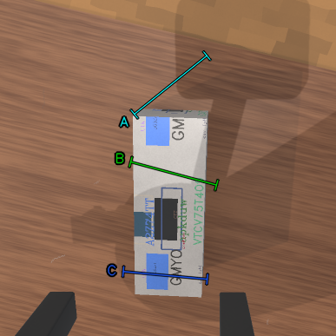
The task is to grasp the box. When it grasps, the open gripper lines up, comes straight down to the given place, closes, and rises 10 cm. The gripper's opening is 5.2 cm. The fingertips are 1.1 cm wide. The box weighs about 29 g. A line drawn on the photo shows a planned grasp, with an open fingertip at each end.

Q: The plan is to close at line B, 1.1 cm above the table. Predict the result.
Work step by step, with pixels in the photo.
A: Open fingertips: (130, 161) and (216, 185)
Way in: clear.
The fingers overlap it by 1.8 cm from their tips.
Width at the pads: 4.1 cm
Once gripped, the pads press on it about 15° from head-on.
Weight: about 29 g
Center of mass: (172, 201), 1.6 cm horizontally from the middle of where it's gripped
The pads can hold that.
Answer: It's held firmly, and lifts cleanly.
